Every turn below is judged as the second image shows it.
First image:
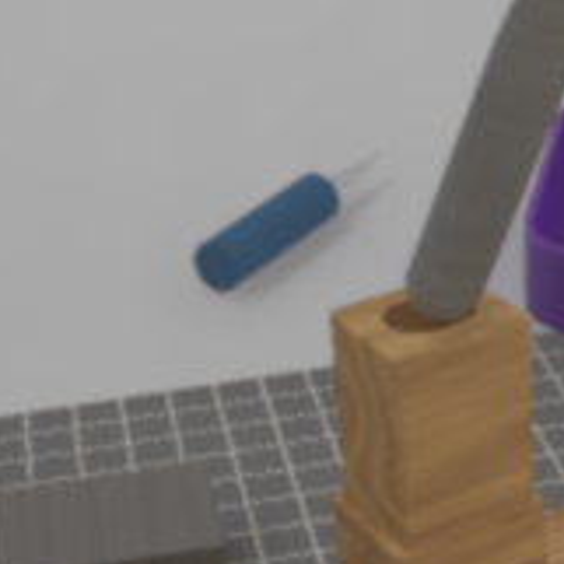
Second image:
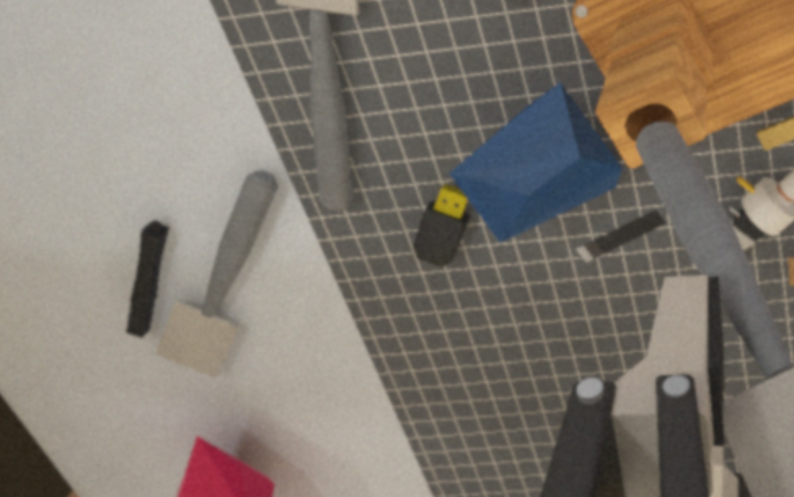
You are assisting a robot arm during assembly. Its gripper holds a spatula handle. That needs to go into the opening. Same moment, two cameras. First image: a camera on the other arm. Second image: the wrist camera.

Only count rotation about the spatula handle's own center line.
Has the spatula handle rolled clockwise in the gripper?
No
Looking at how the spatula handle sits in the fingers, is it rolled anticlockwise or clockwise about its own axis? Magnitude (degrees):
12° anticlockwise
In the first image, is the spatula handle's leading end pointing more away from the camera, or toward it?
Away
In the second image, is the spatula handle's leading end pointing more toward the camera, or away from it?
Away
